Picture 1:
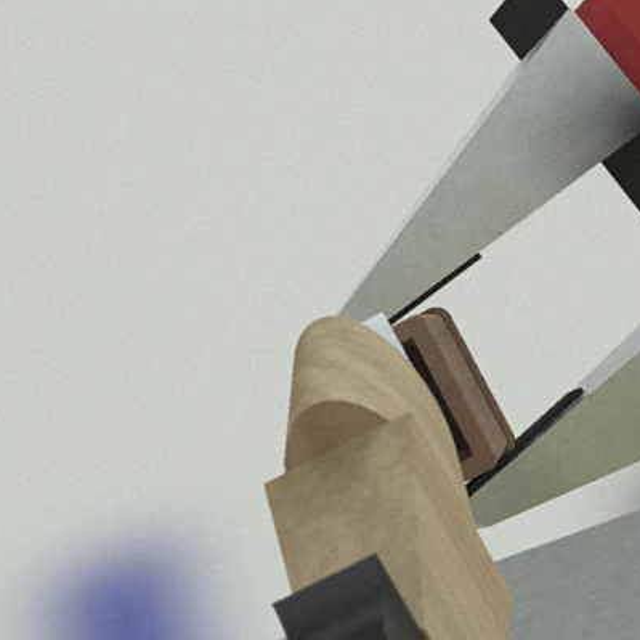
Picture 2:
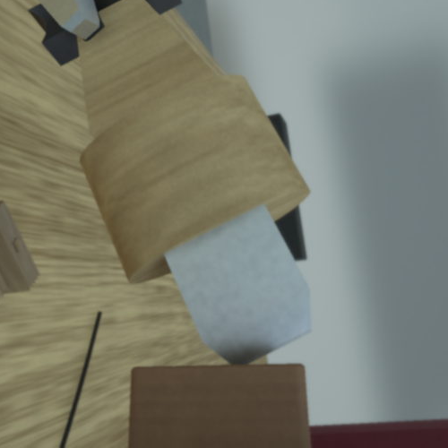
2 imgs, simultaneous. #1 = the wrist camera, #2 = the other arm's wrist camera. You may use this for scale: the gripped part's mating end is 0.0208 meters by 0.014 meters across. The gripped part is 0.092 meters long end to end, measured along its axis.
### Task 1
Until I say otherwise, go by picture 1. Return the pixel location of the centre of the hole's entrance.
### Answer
[403, 416]

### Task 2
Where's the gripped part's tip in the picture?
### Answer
[372, 369]

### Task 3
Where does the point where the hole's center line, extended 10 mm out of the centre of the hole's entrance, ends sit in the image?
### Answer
[393, 422]

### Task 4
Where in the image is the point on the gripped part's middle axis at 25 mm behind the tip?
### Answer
[379, 437]

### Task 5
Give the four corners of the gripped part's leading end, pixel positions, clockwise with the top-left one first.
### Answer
[326, 346], [378, 319], [418, 392], [366, 418]

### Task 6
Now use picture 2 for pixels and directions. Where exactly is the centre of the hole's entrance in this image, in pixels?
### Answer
[223, 369]

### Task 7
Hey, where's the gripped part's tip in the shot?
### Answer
[274, 348]

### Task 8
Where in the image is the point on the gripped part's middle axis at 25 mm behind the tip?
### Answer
[216, 229]

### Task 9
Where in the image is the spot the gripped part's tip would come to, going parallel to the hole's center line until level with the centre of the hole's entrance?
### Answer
[275, 368]

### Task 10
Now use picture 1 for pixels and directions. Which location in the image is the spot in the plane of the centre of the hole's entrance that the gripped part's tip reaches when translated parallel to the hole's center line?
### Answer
[376, 368]

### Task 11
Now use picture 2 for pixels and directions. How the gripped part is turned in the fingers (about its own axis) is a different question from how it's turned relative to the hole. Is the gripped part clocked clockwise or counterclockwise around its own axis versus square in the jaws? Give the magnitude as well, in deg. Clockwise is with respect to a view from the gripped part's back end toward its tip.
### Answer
21° counterclockwise

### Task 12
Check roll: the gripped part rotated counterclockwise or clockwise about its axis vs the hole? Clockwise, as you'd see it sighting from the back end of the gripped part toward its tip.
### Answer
Clockwise

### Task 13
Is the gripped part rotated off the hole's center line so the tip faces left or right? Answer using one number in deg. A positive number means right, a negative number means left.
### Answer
24

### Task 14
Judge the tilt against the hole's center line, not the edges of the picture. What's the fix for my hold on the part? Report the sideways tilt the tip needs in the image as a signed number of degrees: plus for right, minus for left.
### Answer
-24°

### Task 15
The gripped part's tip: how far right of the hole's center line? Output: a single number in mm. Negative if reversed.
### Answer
9

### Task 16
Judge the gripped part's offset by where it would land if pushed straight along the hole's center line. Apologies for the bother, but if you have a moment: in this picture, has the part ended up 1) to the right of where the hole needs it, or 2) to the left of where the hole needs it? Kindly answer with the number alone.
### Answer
1

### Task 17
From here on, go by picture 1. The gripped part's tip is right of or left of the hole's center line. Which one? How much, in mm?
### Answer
5 mm left

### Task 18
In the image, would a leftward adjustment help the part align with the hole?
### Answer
No

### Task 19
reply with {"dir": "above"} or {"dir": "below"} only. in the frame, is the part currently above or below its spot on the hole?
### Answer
{"dir": "above"}

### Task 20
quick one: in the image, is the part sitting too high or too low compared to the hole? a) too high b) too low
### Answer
a
